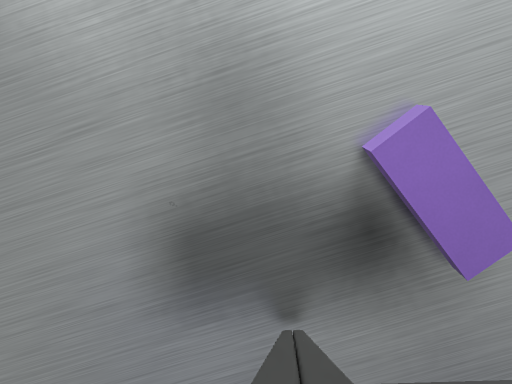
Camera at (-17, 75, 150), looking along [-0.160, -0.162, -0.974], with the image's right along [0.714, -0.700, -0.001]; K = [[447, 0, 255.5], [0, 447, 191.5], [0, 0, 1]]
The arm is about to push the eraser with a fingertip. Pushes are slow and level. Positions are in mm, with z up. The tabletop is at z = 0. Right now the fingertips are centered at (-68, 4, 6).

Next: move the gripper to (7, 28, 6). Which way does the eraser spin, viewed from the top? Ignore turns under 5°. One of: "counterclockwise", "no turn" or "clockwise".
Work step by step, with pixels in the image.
The push goes from (292, 334) to (409, 140).
In the image, it goes mostly up.
The center of mass is at (442, 193).
The push's line passes left of the center of mass.
Pushing up, left of the center of mass, turns it clockwise.
Answer: clockwise
